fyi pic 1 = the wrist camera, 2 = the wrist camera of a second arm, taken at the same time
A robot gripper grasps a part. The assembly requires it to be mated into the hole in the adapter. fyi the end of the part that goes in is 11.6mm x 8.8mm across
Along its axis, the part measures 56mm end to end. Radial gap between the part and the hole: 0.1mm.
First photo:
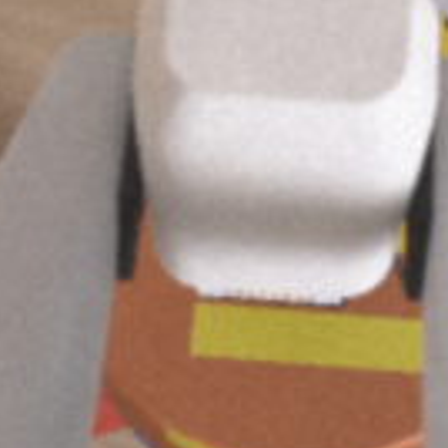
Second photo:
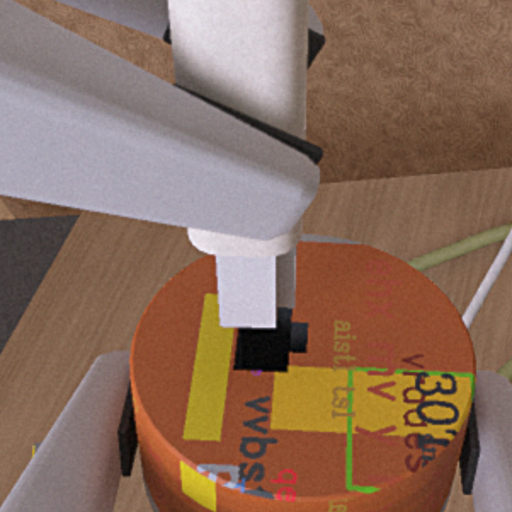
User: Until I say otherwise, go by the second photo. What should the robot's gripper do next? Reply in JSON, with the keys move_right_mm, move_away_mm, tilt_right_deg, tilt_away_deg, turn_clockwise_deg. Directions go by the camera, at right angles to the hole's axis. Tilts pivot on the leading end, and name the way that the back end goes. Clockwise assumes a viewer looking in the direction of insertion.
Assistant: {"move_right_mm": 1.7, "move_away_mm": -0.6, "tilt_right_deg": 1, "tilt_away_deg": 1, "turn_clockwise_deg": 1}
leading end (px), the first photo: x=271, y=259
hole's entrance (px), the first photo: x=279, y=263
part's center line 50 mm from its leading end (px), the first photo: x=287, y=54
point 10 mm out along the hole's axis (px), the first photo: x=279, y=230
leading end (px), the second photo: x=251, y=292
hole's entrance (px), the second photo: x=263, y=335
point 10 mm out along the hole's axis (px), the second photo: x=264, y=280
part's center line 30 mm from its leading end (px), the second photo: x=245, y=95
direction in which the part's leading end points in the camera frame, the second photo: [-0.03, 0.72, 0.69]
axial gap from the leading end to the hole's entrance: 0.007 m
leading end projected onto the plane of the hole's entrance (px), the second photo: x=251, y=332
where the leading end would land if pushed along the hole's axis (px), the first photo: x=272, y=282
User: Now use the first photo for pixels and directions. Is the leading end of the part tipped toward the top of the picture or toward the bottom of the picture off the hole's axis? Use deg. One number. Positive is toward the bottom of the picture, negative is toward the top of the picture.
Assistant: -1
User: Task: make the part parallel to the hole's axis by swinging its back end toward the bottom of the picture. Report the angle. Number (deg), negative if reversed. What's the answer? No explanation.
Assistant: -1
